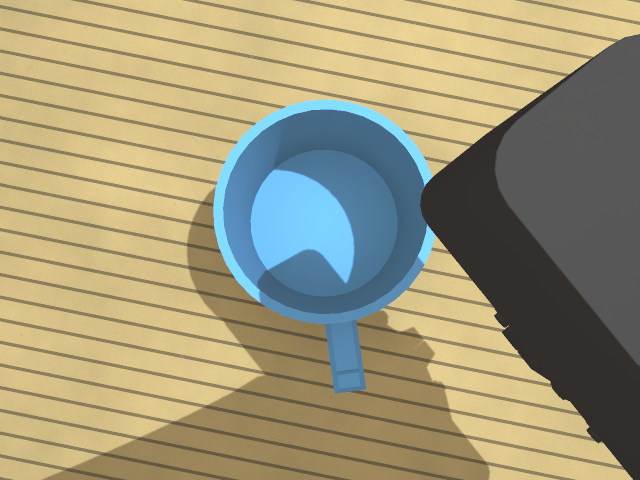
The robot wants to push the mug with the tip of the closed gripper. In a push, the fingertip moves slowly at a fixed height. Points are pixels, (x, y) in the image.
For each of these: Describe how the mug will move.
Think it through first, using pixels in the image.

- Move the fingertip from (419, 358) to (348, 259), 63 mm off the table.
Center of mass: (326, 232)
The line of the push goes through the center of mass.
That leaves almost no lever to turn it.
Answer: It slides along with almost no turn.
